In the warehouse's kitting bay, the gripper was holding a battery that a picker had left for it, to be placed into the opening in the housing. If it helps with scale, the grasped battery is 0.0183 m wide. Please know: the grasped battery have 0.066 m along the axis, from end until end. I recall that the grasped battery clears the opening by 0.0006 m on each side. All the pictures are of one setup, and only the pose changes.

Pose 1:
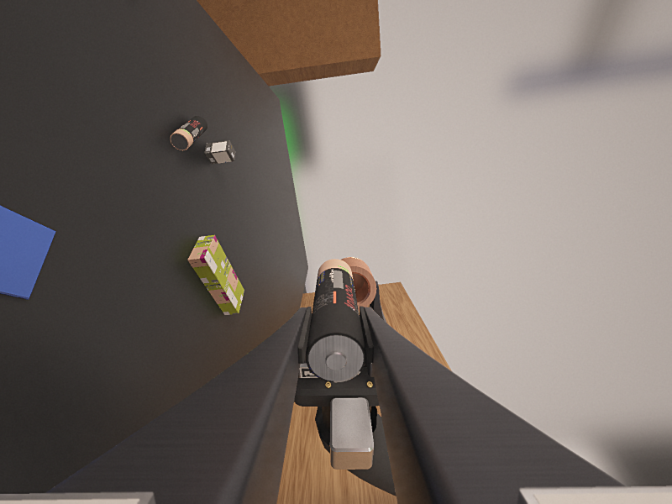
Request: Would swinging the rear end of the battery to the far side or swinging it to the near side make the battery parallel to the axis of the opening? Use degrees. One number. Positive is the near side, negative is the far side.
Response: +5
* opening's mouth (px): (352, 289)

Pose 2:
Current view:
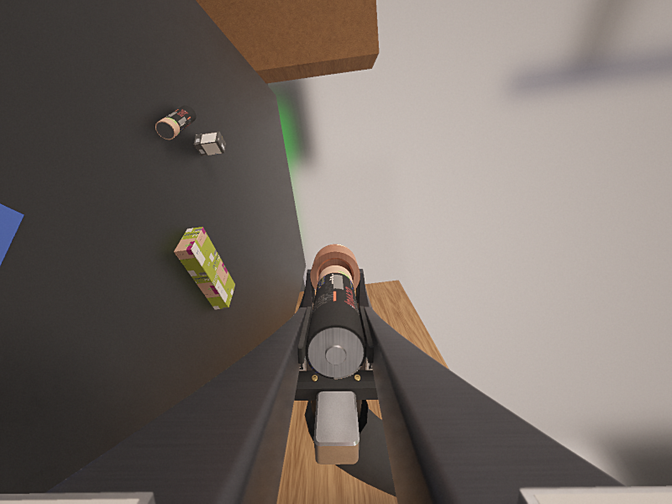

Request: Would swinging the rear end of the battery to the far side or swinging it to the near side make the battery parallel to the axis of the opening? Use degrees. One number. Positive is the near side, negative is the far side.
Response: 0
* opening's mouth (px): (335, 275)

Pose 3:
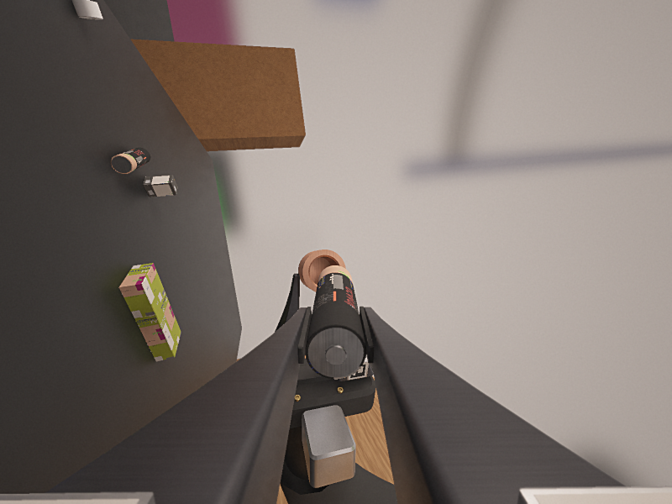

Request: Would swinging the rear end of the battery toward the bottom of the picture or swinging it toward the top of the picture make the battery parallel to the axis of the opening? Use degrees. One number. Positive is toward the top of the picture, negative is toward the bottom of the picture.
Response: +14
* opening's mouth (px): (324, 271)

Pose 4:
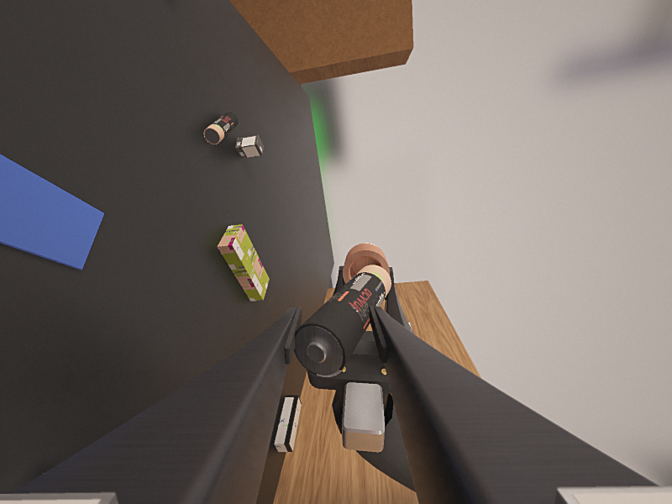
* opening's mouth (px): (365, 273)
